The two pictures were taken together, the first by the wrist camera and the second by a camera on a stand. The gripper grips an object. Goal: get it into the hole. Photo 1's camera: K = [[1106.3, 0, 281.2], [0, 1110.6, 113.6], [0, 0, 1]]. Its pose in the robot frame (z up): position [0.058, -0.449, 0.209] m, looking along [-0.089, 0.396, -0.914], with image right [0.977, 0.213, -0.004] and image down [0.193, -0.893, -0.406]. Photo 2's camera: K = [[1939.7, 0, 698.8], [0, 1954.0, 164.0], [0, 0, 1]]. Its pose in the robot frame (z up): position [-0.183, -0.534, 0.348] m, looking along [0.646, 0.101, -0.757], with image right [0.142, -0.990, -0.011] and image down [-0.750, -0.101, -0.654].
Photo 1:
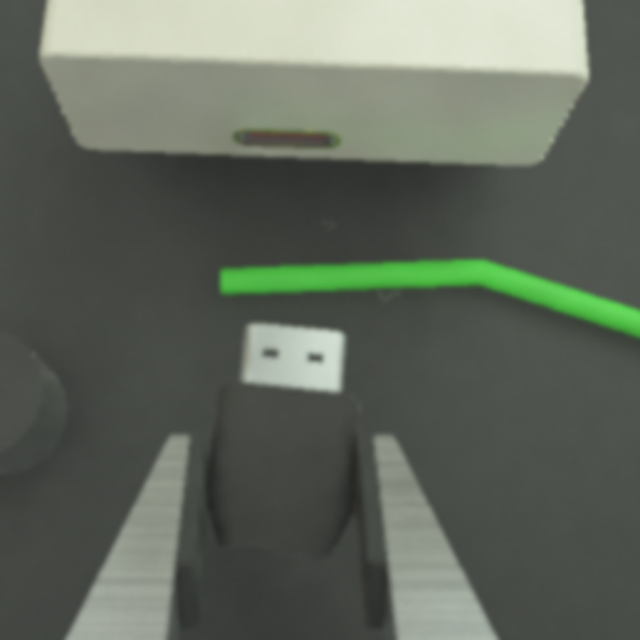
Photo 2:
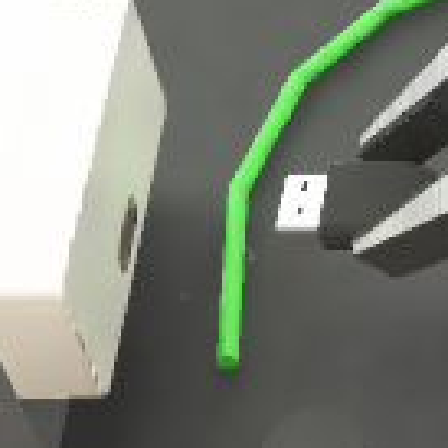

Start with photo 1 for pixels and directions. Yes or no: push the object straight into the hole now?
No. Tilt the object's back end 3 degrees right and 3 degrees farther from the camera, pivoting on its tip. Shift the object 3 mm left and 4 mm farther from the camera. Then slide it straight in.
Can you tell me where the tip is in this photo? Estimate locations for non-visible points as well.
[295, 331]
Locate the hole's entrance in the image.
[286, 138]
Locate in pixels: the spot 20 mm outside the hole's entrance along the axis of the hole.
[281, 259]
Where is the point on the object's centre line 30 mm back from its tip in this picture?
[274, 550]
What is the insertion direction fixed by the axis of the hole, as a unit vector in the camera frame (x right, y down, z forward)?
[0.04, -0.91, 0.41]
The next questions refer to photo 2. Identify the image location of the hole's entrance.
[127, 233]
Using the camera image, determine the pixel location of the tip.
[284, 206]
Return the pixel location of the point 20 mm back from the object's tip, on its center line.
[382, 204]
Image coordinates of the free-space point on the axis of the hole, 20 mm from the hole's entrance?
[226, 230]
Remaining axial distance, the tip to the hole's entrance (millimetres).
32 mm
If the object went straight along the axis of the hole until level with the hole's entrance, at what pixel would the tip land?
[124, 211]
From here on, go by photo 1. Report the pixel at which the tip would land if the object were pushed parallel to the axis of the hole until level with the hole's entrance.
[303, 129]
